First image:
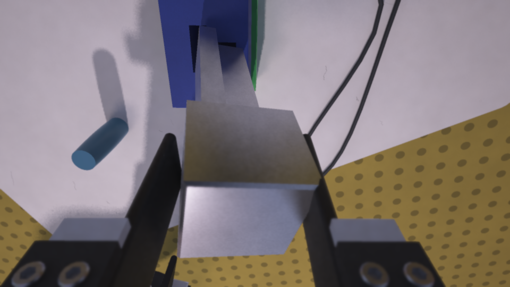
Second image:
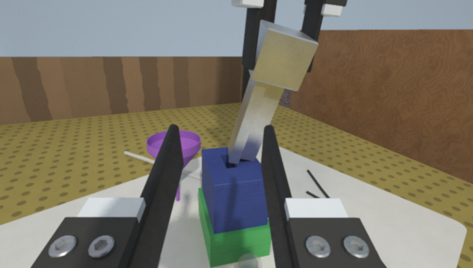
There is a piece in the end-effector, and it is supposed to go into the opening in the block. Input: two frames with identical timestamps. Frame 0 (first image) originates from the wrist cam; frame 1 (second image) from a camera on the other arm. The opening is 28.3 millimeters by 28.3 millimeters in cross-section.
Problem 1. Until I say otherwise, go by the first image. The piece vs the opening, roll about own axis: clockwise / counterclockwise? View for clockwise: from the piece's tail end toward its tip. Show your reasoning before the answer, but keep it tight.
Across its tip, its midline runs from (197, 48) to (241, 54)
Matched to the opening, that would run from (197, 52) to (241, 50)
So it's rolled about 11° clockwise
Answer: clockwise

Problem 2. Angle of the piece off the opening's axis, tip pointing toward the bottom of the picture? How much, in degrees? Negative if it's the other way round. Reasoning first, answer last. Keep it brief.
Tip at (219, 51)
50 mm back along its center line: (226, 96)
If it were straight, that would be at (205, 72)
The difference has a component of 24.4 px toward the bottom of the picture
At about 2.09 px/mm, that's 24.4 / 2.09 = 11.7 mm
Its tail end leans asin(11.7 / 50) = 14° that way, so its tip points toward the top of the picture
Answer: -14

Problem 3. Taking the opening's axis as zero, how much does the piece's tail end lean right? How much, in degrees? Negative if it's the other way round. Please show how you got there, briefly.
Tip at (219, 51)
50 mm back along its center line: (226, 96)
If it were straight, that would be at (205, 72)
The difference has a component of 18.7 px right
At about 2.12 px/mm, that's 18.7 / 2.12 = 8.8 mm
Its tail end leans asin(8.8 / 50) = 10° that way, so its tip points left
Answer: 10
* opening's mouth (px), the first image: (213, 50)
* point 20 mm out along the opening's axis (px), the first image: (208, 56)
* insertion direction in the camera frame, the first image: [0.03, -0.49, 0.87]
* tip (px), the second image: (241, 156)
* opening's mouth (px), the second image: (236, 160)
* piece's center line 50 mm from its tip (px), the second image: (257, 113)
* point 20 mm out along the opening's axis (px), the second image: (237, 141)
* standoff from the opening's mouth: 3.9 mm
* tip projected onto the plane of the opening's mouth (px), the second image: (241, 159)
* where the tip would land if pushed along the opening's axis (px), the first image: (220, 50)
